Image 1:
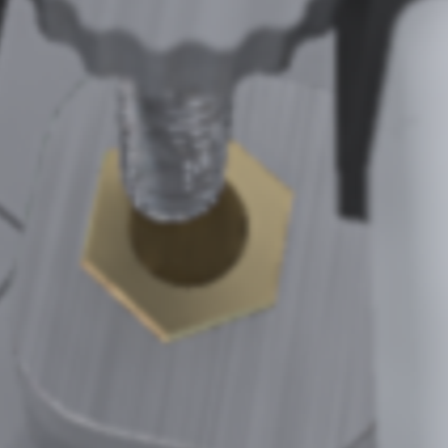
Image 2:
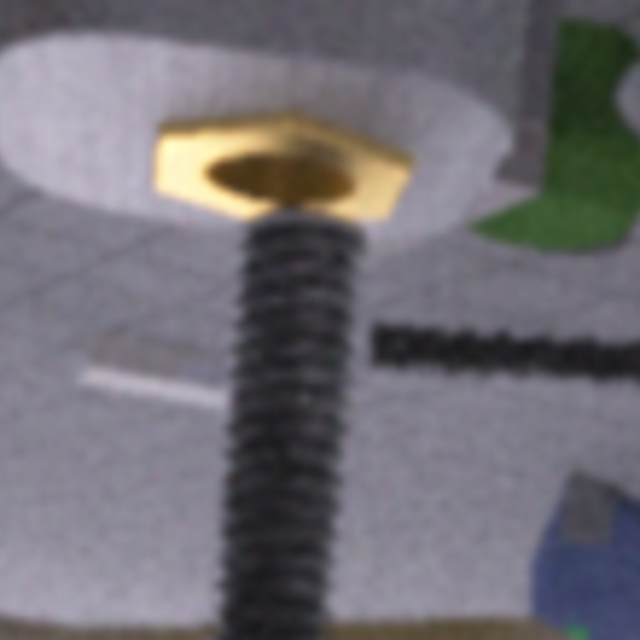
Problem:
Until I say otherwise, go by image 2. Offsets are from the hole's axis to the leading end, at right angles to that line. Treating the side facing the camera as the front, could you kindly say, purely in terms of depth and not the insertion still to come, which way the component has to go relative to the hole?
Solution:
Toward the front

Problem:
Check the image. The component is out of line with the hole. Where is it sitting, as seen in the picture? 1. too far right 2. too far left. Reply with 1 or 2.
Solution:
1

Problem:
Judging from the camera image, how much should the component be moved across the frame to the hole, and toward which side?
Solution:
2.1 mm toward the left
